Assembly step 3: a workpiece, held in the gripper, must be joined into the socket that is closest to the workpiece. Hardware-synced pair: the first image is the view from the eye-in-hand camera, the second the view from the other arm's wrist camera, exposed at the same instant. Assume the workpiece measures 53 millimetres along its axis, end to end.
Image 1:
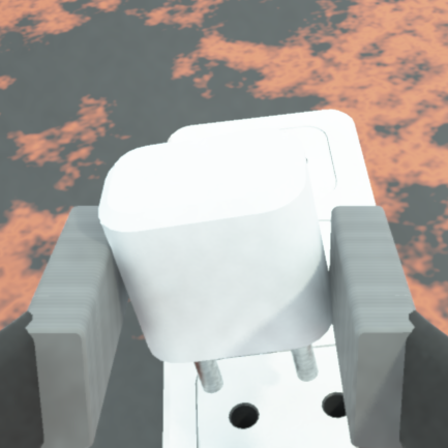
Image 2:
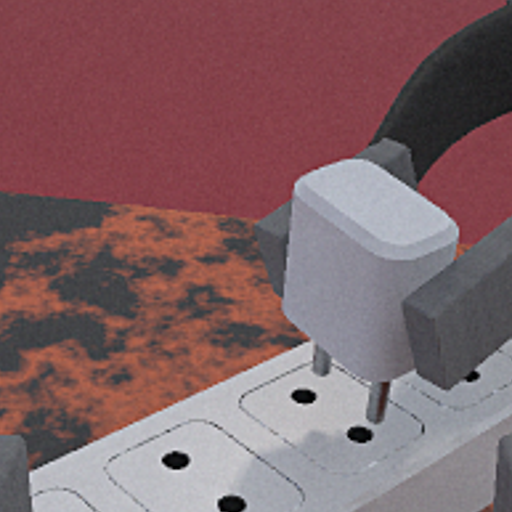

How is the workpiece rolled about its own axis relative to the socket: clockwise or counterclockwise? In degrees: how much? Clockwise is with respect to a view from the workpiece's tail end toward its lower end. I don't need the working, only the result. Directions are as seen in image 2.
Clockwise, 4°
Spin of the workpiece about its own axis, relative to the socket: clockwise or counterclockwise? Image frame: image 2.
Clockwise
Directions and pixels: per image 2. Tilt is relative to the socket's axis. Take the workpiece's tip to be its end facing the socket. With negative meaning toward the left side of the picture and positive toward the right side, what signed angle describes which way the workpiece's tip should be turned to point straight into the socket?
+2°
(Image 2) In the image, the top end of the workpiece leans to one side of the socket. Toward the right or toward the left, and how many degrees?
Toward the right, 2°
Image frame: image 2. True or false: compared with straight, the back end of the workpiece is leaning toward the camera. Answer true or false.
true
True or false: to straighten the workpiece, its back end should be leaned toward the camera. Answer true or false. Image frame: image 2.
false
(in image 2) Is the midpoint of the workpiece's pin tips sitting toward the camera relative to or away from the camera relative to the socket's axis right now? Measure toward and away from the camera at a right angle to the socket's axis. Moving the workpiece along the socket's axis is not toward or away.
Toward
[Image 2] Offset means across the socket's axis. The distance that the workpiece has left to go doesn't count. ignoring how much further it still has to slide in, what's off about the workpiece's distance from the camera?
it's too close
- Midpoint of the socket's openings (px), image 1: (290, 410)
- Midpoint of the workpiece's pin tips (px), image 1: (260, 380)
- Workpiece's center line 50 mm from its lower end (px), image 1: (203, 183)
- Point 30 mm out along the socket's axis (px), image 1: (279, 311)
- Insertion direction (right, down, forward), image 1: [0.10, 0.78, 0.61]
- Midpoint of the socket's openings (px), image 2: (331, 414)
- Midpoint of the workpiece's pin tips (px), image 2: (347, 394)
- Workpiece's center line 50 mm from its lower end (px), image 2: (374, 212)
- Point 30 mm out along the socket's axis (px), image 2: (342, 307)
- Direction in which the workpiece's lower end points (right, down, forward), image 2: [-0.08, 0.76, 0.64]
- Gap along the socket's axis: 9.4 mm
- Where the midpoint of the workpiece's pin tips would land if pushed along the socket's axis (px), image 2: (343, 427)
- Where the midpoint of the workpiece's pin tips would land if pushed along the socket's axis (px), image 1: (264, 408)
